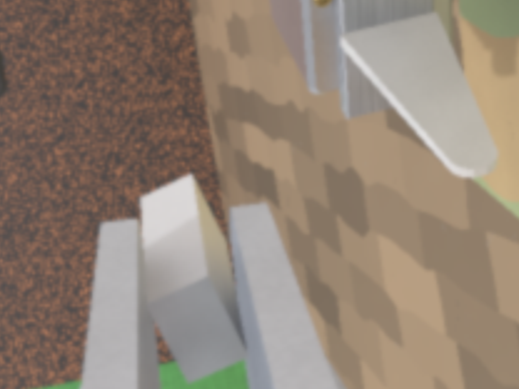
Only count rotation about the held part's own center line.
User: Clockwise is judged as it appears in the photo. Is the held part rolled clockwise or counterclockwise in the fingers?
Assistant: counterclockwise
